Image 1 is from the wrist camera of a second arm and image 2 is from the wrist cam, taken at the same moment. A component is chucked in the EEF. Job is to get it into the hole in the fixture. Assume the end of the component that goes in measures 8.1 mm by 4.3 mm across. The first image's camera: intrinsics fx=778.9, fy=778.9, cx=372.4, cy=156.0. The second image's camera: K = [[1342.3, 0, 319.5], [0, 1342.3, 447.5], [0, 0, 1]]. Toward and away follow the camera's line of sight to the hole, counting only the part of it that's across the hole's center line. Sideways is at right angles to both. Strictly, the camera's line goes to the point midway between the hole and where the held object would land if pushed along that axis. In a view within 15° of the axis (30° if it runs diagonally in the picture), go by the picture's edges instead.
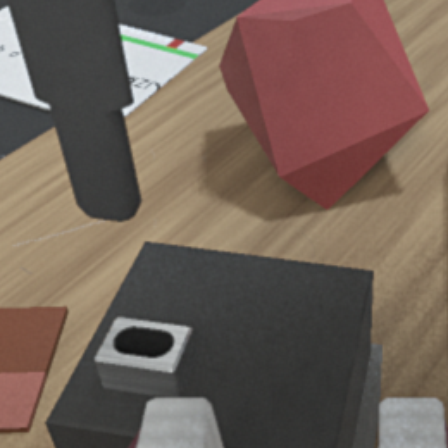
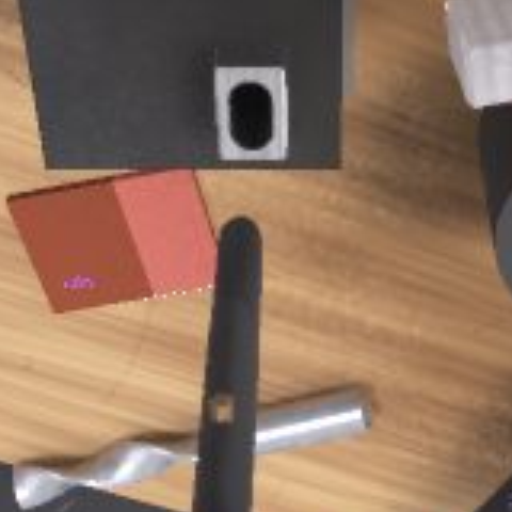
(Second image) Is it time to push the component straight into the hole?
Yes. It's lined up and straight, so slide it straight in.
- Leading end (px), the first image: (111, 211)
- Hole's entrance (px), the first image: (143, 341)
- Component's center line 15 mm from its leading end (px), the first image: (87, 111)
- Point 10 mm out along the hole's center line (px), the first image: (132, 294)
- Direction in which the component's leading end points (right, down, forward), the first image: [-0.02, 0.79, 0.61]
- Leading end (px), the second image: (241, 242)
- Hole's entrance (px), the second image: (251, 116)
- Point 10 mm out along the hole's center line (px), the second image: (247, 162)
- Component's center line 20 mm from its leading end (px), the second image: (232, 369)
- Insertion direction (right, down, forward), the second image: [0.00, -0.69, 0.73]
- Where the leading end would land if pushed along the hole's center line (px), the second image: (251, 116)
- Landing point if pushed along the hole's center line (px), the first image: (143, 341)
